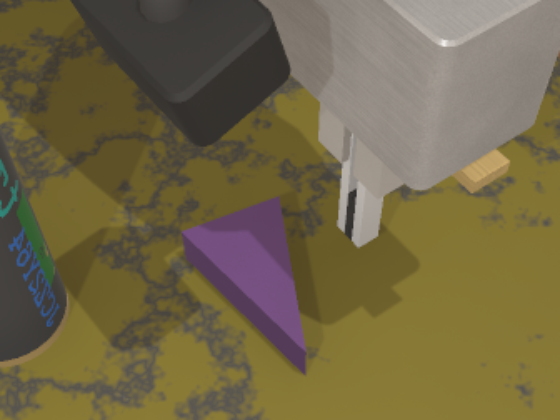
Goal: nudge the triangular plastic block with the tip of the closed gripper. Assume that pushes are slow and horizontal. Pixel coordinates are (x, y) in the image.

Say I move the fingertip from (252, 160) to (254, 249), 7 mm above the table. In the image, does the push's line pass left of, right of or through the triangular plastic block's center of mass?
Through it

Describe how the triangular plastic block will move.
It slides along with almost no turn.
